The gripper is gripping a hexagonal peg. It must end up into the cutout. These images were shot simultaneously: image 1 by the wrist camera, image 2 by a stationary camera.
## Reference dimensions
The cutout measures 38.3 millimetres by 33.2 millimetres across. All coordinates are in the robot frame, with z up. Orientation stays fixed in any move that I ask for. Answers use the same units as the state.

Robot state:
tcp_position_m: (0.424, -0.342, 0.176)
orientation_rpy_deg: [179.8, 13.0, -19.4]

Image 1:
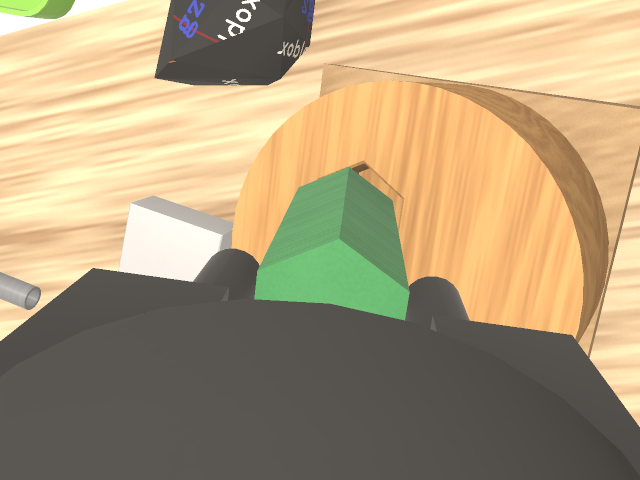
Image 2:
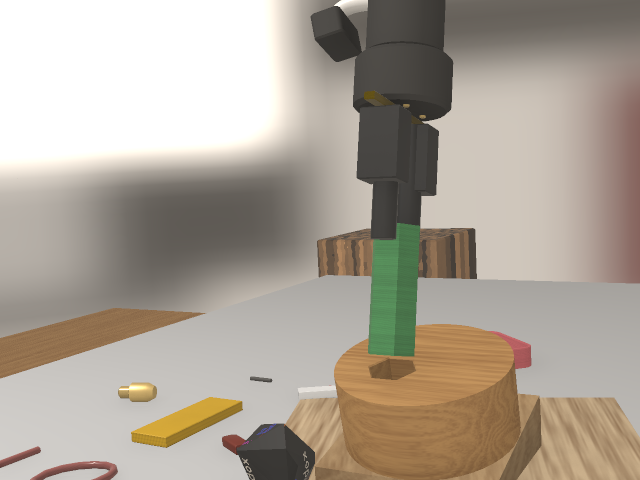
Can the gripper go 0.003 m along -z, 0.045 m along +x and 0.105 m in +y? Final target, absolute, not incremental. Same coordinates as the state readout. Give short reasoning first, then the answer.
Now at (0.424, -0.342, 0.176)
Move by (0.045, 0.105, -0.003)
x: 0.424 + 0.045 = 0.469
y: -0.342 + 0.105 = -0.237
z: 0.176 - 0.003 = 0.173
Final answer: (0.469, -0.237, 0.173)
